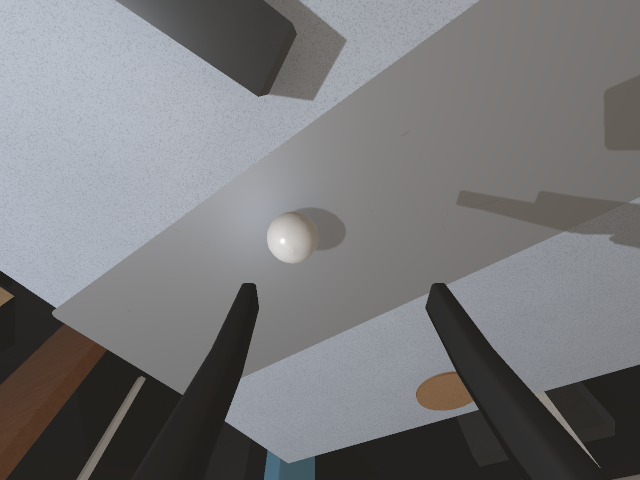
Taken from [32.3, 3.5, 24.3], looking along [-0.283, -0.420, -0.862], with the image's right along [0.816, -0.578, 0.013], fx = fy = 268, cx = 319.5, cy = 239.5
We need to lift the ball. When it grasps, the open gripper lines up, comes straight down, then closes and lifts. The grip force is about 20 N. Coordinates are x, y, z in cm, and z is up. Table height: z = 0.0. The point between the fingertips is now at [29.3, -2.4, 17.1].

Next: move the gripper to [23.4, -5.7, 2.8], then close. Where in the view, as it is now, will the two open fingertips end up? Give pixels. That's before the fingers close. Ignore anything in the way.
[263, 240] and [328, 241]

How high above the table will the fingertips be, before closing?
2.8 cm

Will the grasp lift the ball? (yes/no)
yes

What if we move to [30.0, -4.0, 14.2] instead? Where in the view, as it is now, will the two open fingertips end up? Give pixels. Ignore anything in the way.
[303, 267] and [433, 267]

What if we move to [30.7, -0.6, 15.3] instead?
[262, 216] and [427, 217]
